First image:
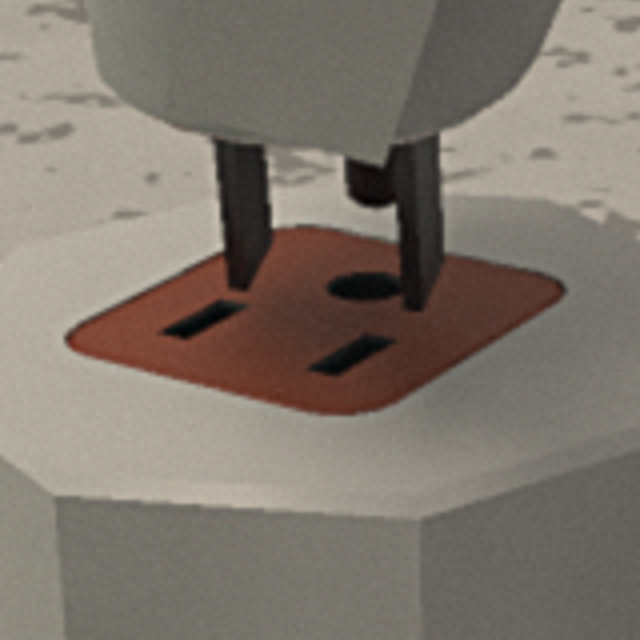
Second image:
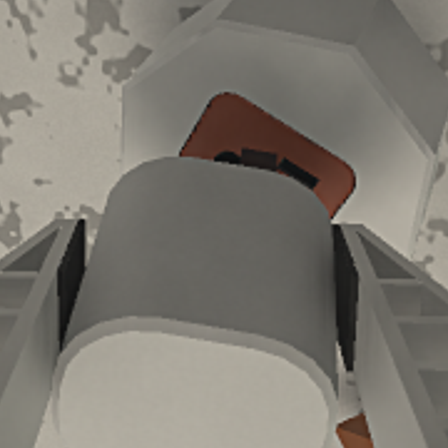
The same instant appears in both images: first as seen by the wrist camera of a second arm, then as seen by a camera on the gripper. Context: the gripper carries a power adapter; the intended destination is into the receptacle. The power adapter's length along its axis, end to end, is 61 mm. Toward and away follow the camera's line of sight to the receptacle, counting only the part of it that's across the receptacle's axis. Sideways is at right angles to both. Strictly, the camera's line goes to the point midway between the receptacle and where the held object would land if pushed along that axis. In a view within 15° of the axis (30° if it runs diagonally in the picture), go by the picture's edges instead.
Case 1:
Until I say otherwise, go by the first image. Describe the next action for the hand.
Tilt the power adapter's rear end 13° away from the viewer, pivoting on its leading end. Roll it 18° clockwise, as seen from its rear end. Shift the power adapter 2.8 mm to the left and 4.5 mm toward the viewer. Then push it straight in.

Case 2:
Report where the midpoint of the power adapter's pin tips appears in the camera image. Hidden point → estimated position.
(356, 239)

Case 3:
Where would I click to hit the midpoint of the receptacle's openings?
(319, 312)

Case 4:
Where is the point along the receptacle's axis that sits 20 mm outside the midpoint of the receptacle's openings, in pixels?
(309, 42)

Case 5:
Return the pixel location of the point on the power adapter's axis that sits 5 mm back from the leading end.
(352, 180)

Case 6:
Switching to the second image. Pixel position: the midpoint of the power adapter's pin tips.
(224, 179)

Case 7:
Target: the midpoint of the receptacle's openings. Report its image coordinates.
(256, 183)

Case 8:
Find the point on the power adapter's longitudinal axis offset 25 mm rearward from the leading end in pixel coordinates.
(213, 261)

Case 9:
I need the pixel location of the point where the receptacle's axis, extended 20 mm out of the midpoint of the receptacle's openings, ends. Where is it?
(222, 243)

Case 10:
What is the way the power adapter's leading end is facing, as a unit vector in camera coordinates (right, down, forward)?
[0.10, -0.55, 0.83]

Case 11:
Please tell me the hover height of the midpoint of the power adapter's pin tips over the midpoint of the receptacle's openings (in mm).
3.8

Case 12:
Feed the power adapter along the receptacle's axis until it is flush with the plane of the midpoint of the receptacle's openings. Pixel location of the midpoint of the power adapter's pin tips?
(230, 168)

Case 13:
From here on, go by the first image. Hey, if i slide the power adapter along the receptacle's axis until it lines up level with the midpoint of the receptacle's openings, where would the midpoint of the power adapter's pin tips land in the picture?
(358, 287)

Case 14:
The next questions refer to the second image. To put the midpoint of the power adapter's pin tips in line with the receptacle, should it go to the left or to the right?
Right

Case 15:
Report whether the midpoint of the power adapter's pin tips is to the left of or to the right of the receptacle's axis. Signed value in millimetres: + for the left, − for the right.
+5.3
